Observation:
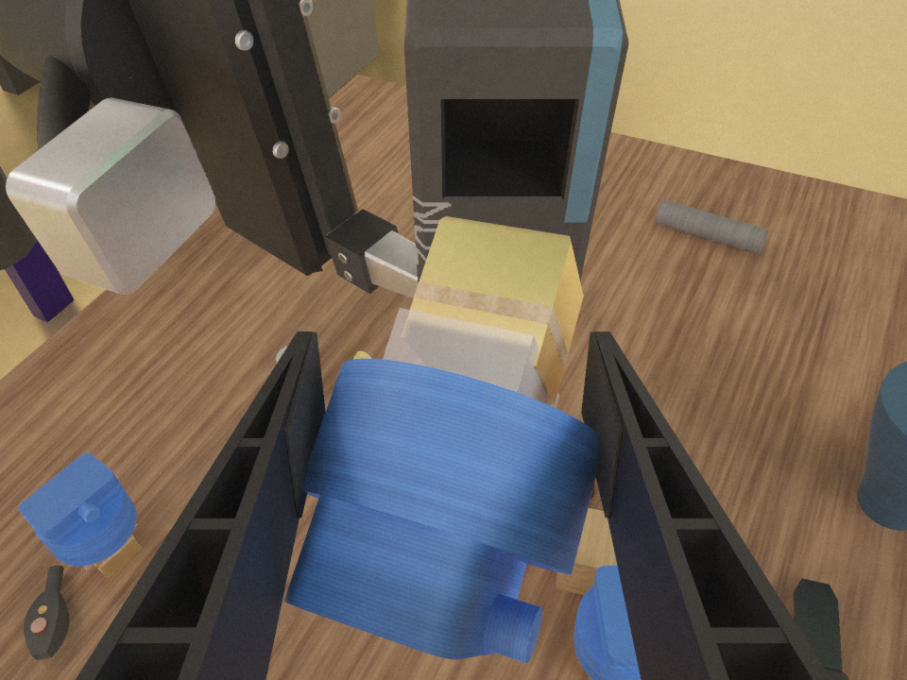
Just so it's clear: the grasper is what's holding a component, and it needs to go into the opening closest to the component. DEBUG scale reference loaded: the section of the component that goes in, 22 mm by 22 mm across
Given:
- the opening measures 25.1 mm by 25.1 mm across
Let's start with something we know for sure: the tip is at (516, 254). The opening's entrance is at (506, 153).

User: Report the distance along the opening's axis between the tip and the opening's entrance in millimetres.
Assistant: 33 mm
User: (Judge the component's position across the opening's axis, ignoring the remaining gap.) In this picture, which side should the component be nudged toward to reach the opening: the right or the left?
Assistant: It should be nudged toward the left.
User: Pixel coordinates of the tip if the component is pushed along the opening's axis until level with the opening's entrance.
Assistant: (508, 129)
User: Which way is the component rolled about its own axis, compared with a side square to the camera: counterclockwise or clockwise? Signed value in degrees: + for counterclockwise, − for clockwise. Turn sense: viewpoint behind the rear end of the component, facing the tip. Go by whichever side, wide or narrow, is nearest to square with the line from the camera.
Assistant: 16.4
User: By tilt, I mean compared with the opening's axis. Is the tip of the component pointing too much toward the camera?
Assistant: Yes
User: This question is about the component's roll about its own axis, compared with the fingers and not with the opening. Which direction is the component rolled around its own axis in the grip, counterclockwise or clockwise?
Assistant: counterclockwise
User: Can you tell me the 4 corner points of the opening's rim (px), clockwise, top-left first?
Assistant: (444, 101), (575, 101), (561, 198), (445, 198)
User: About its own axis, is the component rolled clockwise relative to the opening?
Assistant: no
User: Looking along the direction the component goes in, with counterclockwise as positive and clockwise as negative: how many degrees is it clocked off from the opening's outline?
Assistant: 11.6°
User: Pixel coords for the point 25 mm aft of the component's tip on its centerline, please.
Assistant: (476, 390)
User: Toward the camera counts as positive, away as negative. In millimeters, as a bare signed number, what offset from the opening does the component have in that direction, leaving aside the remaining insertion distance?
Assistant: 6
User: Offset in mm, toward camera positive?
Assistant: 6 mm
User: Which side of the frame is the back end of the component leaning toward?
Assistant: Left
